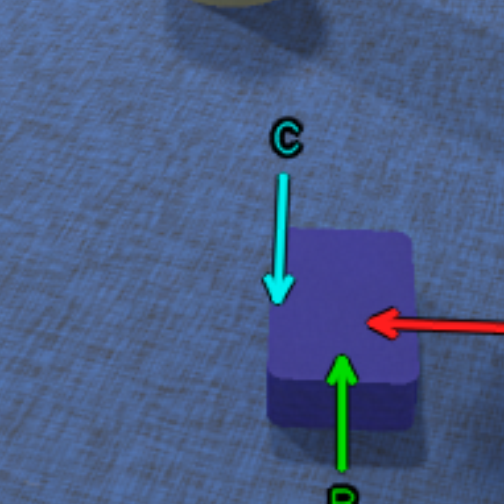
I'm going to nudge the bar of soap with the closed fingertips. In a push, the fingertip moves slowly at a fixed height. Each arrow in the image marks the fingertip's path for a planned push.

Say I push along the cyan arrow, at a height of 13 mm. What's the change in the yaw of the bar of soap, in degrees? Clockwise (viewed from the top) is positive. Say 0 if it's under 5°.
-27
